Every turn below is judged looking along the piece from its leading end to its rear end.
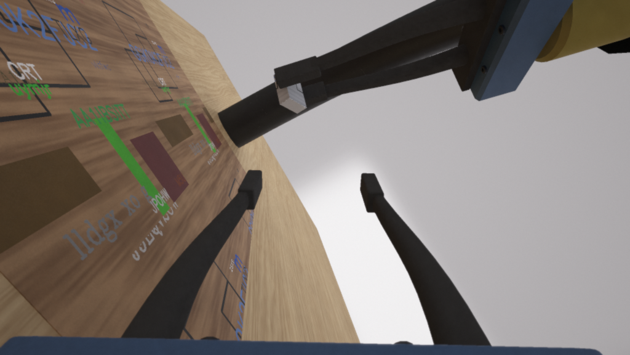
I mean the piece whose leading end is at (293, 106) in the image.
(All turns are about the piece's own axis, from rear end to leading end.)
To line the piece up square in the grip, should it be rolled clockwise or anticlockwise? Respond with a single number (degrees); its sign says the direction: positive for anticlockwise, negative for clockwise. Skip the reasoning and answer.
-25
